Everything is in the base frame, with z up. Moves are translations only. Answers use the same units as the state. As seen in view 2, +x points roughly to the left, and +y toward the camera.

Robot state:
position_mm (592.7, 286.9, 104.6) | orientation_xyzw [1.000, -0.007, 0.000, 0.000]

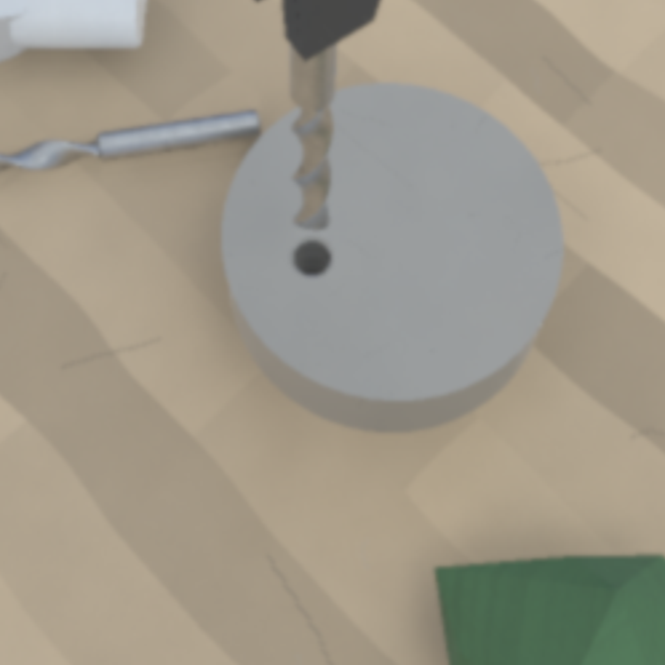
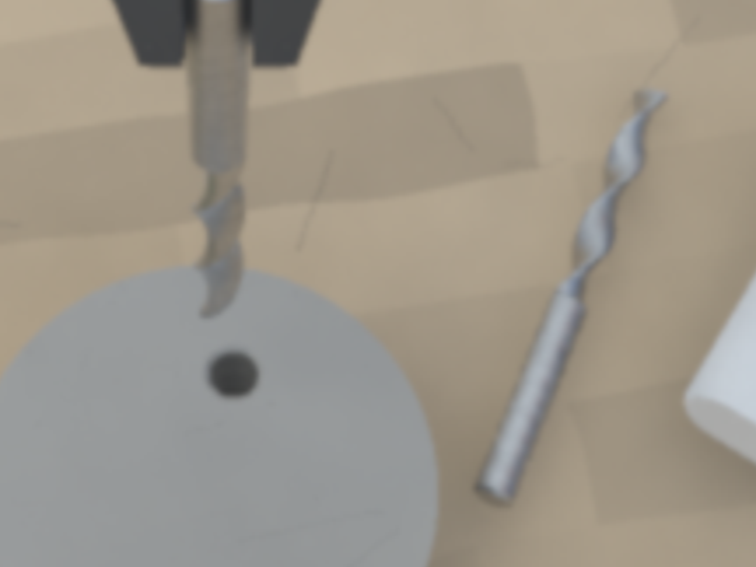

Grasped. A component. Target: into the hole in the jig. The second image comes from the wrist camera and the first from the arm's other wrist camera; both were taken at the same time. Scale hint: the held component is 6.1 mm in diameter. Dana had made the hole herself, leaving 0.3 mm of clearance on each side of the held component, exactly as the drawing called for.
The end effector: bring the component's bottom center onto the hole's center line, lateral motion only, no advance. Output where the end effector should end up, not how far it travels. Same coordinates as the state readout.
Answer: (590.8, 288.3, 104.6)
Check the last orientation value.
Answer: [1.000, -0.007, 0.000, 0.000]
